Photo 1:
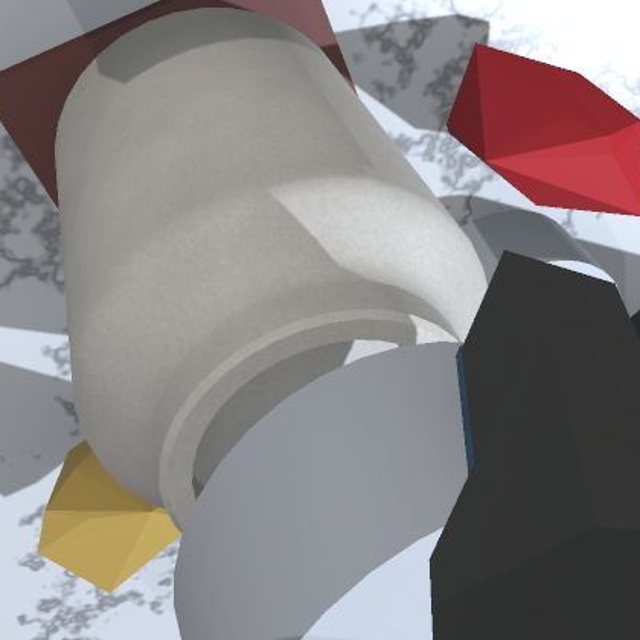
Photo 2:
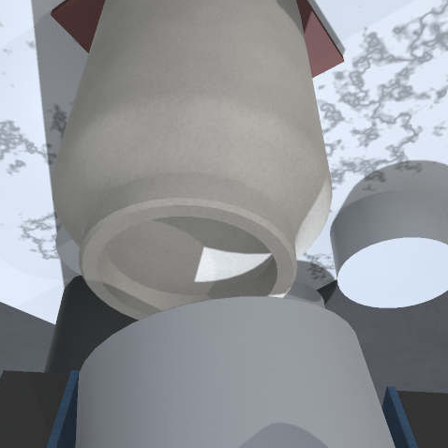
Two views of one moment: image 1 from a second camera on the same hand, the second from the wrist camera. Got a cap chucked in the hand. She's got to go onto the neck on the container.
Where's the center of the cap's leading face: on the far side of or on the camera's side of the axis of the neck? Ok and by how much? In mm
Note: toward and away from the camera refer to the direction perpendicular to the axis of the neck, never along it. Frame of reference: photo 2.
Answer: camera's side, 0.4 mm
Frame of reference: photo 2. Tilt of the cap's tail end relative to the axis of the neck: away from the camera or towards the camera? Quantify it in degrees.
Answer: 0 degrees
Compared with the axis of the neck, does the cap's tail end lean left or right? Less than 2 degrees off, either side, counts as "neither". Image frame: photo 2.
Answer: right
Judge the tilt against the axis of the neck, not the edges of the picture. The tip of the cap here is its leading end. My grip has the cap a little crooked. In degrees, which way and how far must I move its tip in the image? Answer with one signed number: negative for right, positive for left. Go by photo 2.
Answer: -8°
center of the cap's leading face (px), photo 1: (399, 540)
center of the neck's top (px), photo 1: (331, 452)
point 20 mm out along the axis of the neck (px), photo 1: (370, 550)
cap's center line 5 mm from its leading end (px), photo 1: (414, 566)
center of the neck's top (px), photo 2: (187, 274)
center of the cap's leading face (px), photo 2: (220, 374)
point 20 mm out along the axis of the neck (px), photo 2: (183, 348)
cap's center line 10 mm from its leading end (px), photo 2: (227, 421)
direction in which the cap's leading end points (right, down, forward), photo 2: [-0.12, -0.69, 0.72]
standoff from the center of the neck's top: 25.9 mm
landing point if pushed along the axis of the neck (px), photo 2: (221, 275)
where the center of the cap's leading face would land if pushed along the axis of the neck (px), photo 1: (343, 411)
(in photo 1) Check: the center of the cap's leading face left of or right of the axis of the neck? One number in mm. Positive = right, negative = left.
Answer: +4.3
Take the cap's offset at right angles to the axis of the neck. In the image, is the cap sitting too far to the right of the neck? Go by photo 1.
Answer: Yes
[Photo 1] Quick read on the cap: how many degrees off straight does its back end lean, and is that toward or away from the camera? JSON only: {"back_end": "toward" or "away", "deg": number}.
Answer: {"back_end": "toward", "deg": 7}
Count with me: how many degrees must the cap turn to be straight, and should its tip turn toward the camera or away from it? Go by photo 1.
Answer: 7 degrees, toward the camera.
